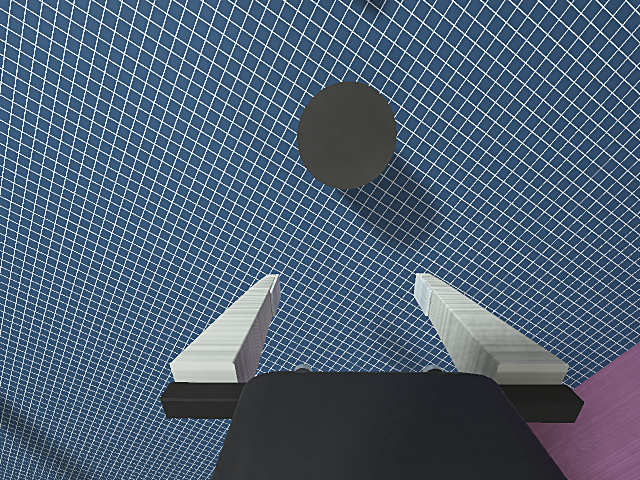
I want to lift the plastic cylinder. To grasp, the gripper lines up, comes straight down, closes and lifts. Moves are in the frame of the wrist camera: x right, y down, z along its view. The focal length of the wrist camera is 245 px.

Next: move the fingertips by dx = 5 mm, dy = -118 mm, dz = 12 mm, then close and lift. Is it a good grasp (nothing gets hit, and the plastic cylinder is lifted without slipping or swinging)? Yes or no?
No

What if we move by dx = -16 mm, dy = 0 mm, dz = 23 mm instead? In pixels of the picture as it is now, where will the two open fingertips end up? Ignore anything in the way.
(261, 278) and (375, 277)

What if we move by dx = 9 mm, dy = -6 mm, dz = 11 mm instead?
(298, 272) and (422, 271)

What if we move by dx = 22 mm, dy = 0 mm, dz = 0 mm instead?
(319, 285) and (455, 284)

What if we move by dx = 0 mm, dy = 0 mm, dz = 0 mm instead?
(279, 285) and (414, 284)
